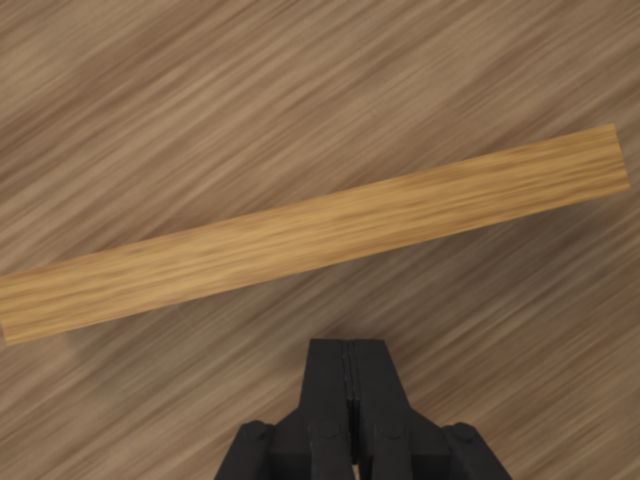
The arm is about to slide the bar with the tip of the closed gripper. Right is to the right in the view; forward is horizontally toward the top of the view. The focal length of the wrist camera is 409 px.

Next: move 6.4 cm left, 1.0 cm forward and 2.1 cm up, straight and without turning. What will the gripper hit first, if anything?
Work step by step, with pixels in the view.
Path of the gripper's tip: (346, 368) to (107, 355)
Height above the table: 0.9 cm to 3.0 cm
Nothing is in the way.
Answer: Nothing

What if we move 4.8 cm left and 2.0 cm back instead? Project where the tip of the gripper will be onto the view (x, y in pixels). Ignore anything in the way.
(191, 432)
